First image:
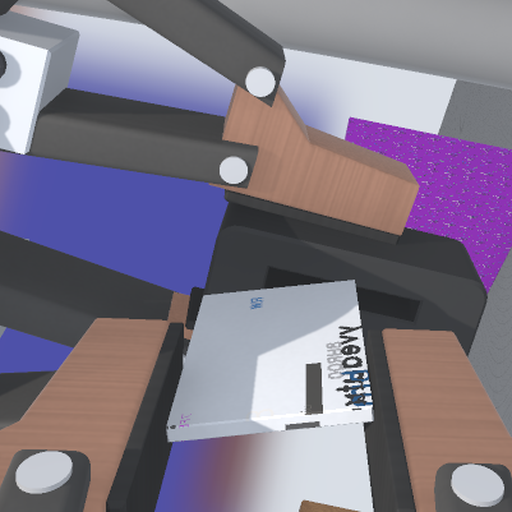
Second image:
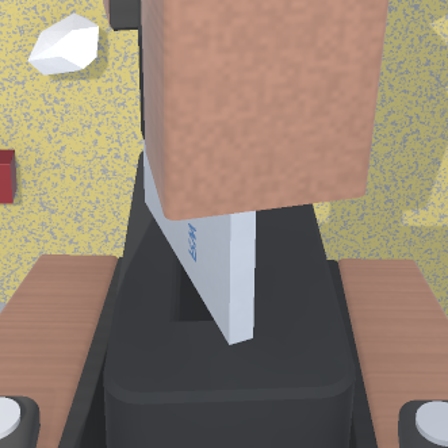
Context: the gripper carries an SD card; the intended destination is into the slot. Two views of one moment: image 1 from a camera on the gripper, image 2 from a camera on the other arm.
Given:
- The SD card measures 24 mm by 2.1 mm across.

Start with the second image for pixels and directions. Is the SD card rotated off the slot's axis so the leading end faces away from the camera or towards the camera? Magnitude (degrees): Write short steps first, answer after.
If it were straight, the SD card would be seen about 55° from end-on
It's seen about 55° from end-on
Its tail end leans 55 - 55 = 0°
=> 0°
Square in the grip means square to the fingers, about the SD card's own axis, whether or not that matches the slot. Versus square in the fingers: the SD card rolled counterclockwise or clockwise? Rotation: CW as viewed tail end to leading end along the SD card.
counterclockwise
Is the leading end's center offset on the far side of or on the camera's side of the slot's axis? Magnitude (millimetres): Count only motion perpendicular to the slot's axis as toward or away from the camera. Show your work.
The second image: leading end at [191, 262], slot at [195, 238]
The first image: leading end at [279, 293], slot at [342, 295]
Let g be the gap along the axis, d the offset away from the second image's camera, and s the offset to the right in the second image
s ≈ -0.4 mm
In the second image it looks -2.1 mm out along the axis: 0.83 g + 0.56 d = -2.1
In the first image it looks -9.8 mm across the axis (right is positive): 0.95 d - 0.31 s = -9.8
Solving: g = 4.5 mm, d = -10.4 mm
=> 10.4 mm to the camera's side
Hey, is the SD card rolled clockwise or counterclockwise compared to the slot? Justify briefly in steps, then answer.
Across its leading end, its midline runs from [181, 264] to [202, 259]
Matched to the slot, that would run from [180, 262] to [202, 261]
So it's rolled about 20° counterclockwise
=> counterclockwise
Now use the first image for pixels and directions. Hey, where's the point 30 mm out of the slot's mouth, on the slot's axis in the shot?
[350, 412]
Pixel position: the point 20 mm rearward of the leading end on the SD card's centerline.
[274, 365]
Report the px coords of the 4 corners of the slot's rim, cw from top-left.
[269, 267], [420, 302], [413, 323], [263, 289]
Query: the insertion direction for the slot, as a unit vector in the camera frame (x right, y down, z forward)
[-0.01, -0.26, 0.97]
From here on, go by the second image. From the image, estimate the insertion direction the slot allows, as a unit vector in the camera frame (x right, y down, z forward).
[-0.03, 0.94, 0.33]
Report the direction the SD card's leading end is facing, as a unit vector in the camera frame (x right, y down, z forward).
[-0.02, 0.95, 0.32]
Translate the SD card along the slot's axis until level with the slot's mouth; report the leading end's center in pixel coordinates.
[191, 301]
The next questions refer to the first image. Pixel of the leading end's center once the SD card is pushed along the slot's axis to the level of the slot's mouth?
[281, 279]
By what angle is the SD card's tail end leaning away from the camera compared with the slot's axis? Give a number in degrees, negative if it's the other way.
0
